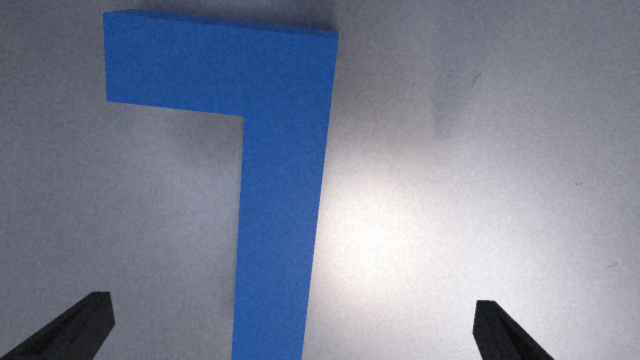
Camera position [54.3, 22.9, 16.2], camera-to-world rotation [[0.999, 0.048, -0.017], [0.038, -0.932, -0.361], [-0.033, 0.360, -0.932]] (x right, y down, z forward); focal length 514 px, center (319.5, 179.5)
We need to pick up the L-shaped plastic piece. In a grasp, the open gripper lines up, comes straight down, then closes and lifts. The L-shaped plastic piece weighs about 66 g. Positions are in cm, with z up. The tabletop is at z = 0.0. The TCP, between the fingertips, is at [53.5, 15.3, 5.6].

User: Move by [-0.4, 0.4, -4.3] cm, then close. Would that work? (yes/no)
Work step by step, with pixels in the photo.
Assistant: Open fingertips: [153, 217] and [429, 222]
Their height above the table: 1.3 cm
Way in: clear.
The fingers overlap it by 0.7 cm from their tips.
Width at the pads: 2.4 cm
Once gripped, the pads press on it head-on.
Weight: about 66 g
Center of mass: [258, 174], 1.6 cm horizontally from the middle of where it's gripped
The pads can hold that.
Answer: yes
